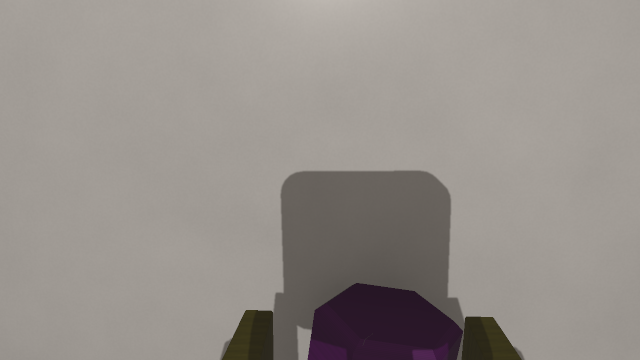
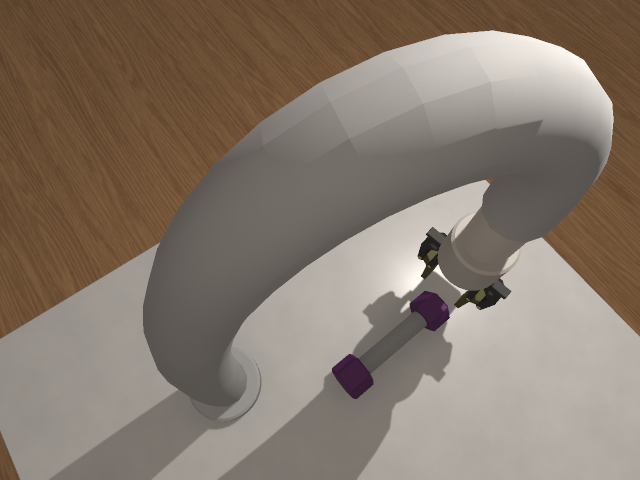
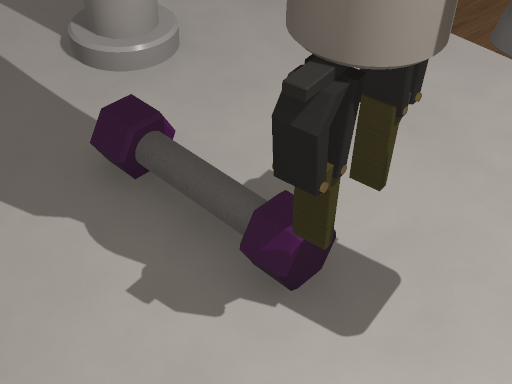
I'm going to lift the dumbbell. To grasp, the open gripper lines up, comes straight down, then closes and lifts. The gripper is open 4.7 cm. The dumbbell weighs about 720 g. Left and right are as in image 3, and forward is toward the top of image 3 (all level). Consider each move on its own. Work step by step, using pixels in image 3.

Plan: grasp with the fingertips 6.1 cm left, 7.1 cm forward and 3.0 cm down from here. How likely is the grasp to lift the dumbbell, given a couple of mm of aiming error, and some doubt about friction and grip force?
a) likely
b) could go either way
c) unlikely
Open fingertips: (200, 184) and (248, 146)
Their height above the table: 2.4 cm
Way in: a finger hits the dumbbell at (211, 180).
Answer: c

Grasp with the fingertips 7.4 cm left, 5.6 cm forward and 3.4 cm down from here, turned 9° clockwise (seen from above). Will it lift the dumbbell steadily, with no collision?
Open fingertips: (172, 202) and (231, 167)
Their height above the table: 2.0 cm
Way in: clear.
The fingers overlap it by 1.3 cm from their tips.
Width at the pads: 2.3 cm
Once gripped, the pads press on it head-on.
Weight: about 720 g
Center of mass: (204, 184), 0.2 cm horizontally from the middle of where it's gripped
The pads can hold that.
Answer: Yes.

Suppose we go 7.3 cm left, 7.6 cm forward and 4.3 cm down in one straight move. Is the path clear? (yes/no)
Path of the gripper's tip: (341, 207) to (206, 175)
Height above the table: 5.4 cm to 1.1 cm
After 3.3 cm, a finger hits the dumbbell at (284, 229).
Answer: no

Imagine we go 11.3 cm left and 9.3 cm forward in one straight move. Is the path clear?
Path of the gripper's tip: (341, 207) to (140, 101)
Height above the table: 5.4 cm to 5.4 cm
Nothing is in the way.
Answer: Yes.

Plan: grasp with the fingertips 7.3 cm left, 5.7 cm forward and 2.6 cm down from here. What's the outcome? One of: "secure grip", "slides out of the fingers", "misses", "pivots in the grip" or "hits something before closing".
Open fingertips: (177, 195) and (228, 155)
Their height above the table: 2.7 cm
Way in: clear.
The fingers overlap it by 0.6 cm from their tips.
They meet a corner or a slope.
That's too steep for friction to hold.
Answer: slides out of the fingers
